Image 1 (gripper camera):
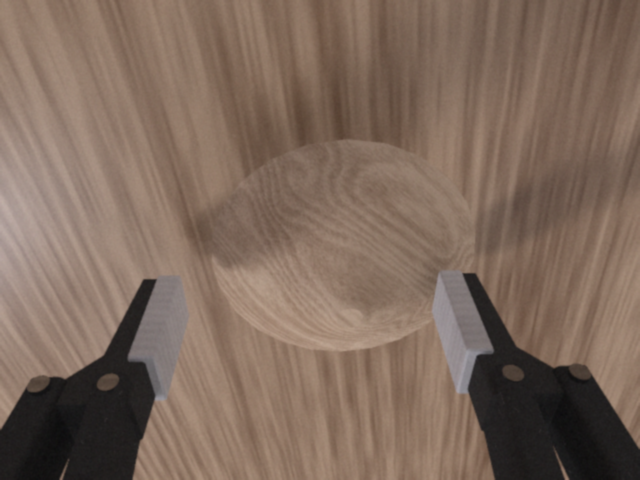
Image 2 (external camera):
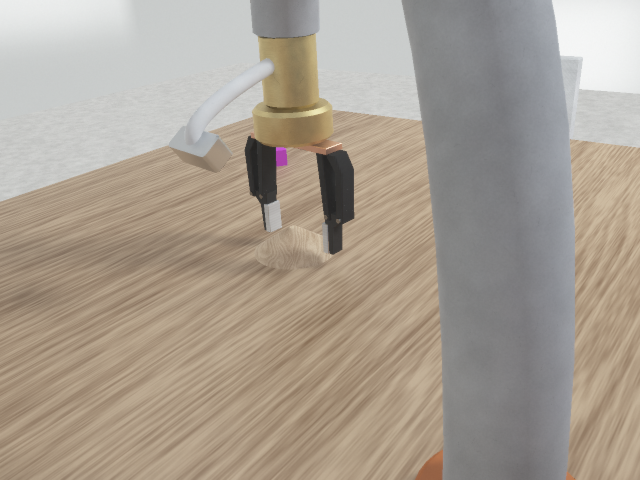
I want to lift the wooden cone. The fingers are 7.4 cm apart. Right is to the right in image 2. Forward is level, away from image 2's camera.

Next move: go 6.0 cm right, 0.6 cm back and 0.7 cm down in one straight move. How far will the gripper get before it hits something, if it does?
About 0.7 cm
